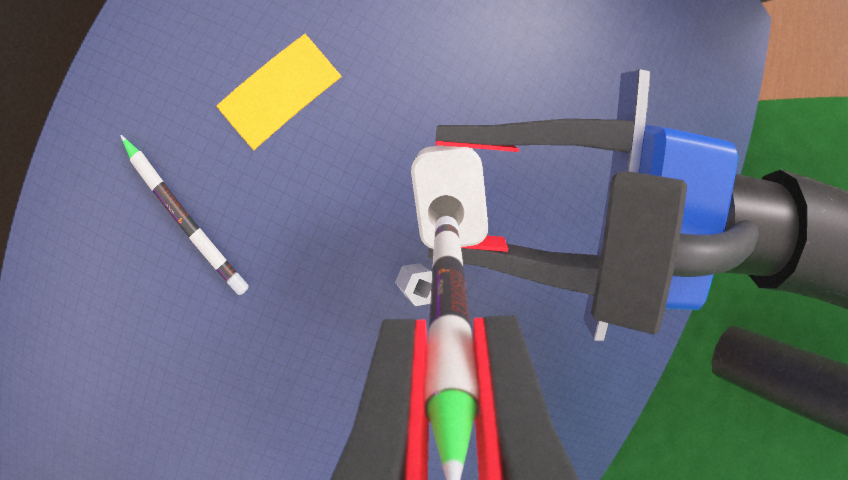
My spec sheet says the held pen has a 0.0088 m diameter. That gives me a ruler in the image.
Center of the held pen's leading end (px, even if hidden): (446, 226)
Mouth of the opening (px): (446, 213)
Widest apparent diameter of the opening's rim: 37 px
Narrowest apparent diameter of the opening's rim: 35 px
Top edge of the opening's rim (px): (446, 195)
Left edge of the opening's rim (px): (427, 212)
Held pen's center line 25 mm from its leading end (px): (447, 246)
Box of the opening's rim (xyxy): [427, 195, 464, 230]
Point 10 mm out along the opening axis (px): (446, 219)
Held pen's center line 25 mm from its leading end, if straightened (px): (447, 246)
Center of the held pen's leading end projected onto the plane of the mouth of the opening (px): (446, 219)
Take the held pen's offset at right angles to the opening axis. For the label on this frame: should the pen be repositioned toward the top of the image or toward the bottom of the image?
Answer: Top
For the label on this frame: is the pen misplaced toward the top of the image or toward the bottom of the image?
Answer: Bottom
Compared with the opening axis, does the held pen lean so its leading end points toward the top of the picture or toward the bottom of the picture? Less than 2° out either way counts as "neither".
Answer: neither
